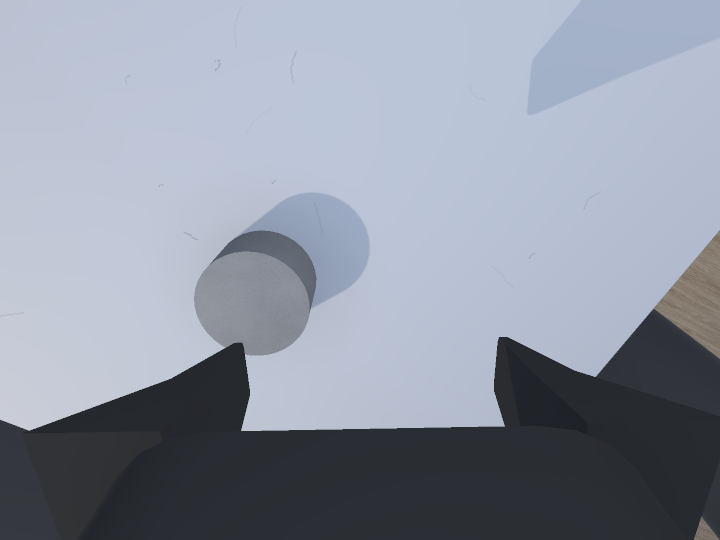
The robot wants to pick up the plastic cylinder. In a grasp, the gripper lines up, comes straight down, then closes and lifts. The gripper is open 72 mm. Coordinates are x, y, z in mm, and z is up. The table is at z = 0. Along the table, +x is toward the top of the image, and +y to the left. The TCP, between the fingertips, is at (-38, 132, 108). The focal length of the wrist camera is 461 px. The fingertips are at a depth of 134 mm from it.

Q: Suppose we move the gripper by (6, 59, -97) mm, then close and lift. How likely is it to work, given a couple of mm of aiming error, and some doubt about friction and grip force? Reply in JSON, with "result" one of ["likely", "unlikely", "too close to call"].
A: {"result": "too close to call"}

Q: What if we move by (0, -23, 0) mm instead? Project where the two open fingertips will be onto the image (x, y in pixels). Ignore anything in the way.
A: (325, 368) and (575, 363)
